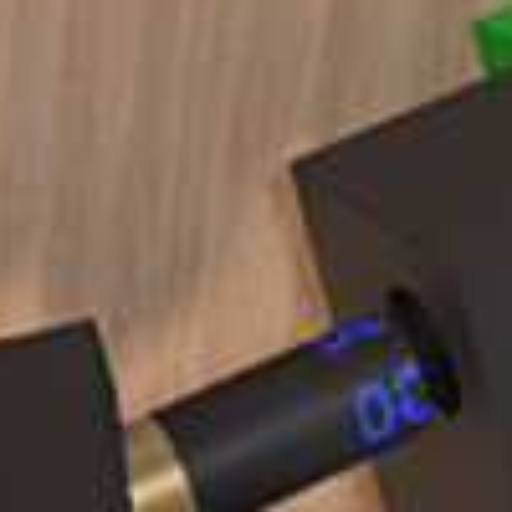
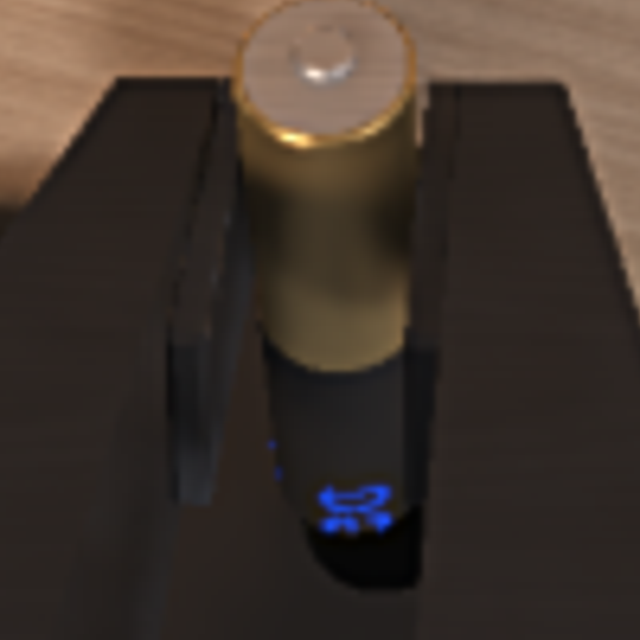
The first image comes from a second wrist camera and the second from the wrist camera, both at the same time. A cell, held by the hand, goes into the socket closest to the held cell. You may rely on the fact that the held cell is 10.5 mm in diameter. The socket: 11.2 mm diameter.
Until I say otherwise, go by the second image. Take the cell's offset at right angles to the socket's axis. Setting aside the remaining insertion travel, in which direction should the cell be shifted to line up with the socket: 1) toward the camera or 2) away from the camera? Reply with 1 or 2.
1
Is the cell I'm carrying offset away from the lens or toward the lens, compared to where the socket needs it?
It's offset away from the lens.
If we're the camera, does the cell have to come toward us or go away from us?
toward us
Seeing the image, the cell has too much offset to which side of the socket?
The left
